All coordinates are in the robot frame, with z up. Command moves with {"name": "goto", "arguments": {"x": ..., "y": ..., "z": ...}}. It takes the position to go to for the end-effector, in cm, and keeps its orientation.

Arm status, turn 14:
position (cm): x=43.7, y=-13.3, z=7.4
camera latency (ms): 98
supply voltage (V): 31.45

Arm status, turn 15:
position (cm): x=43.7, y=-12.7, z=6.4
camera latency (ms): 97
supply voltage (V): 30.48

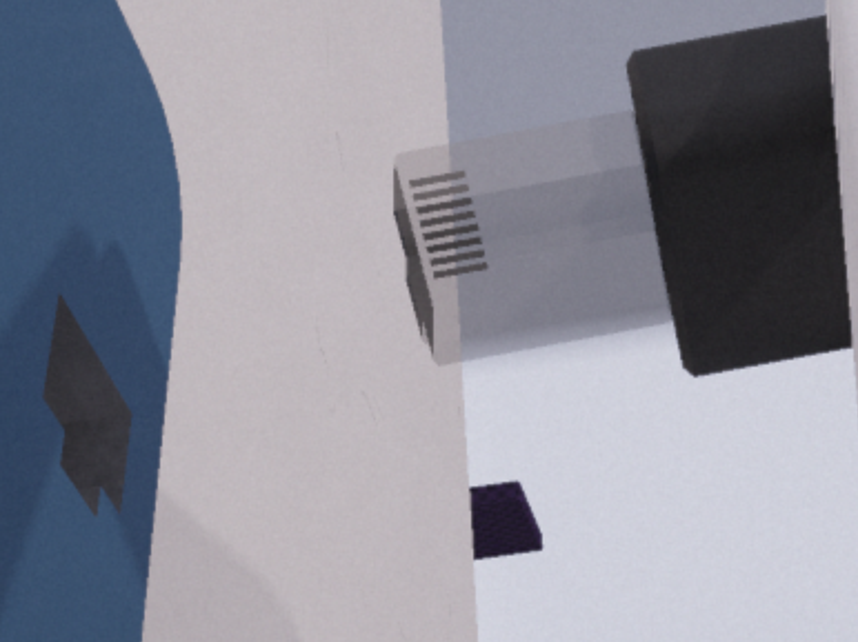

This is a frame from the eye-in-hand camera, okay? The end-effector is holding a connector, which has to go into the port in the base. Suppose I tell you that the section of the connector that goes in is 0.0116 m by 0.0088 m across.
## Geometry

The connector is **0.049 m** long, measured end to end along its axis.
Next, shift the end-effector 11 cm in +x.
{"name": "goto", "arguments": {"x": 54.7, "y": -12.7, "z": 6.4}}
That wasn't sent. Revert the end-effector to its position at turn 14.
{"name": "goto", "arguments": {"x": 43.7, "y": -13.3, "z": 7.4}}
